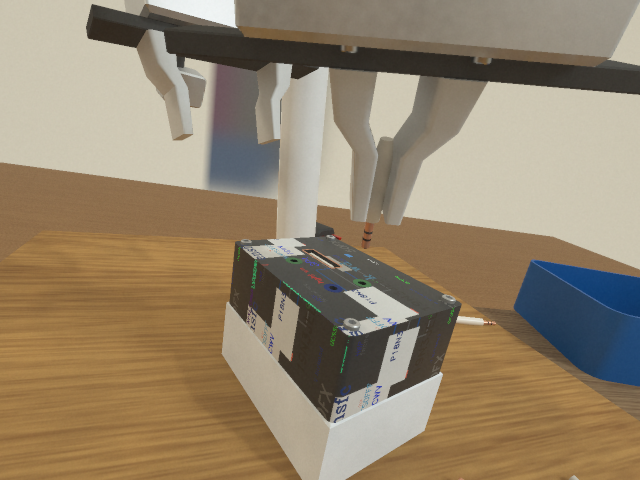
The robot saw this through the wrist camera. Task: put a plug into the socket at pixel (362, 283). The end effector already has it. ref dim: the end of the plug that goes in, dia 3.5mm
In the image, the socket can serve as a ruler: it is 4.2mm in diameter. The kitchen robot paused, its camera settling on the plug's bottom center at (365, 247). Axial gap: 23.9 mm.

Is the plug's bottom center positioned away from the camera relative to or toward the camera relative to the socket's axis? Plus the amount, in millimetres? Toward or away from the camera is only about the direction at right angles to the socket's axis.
toward, 19.1 mm
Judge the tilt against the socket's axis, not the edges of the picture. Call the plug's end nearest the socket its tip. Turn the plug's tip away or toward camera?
toward
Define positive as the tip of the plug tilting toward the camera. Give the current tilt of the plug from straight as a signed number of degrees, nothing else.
-18.2
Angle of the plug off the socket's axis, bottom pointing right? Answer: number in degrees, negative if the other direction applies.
0.6
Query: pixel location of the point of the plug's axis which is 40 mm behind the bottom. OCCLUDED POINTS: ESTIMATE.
(383, 155)
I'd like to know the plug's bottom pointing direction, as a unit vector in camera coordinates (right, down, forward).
[-0.07, 0.81, 0.58]
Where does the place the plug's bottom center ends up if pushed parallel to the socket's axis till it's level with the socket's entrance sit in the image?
(353, 298)
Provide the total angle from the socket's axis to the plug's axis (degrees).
18.2°
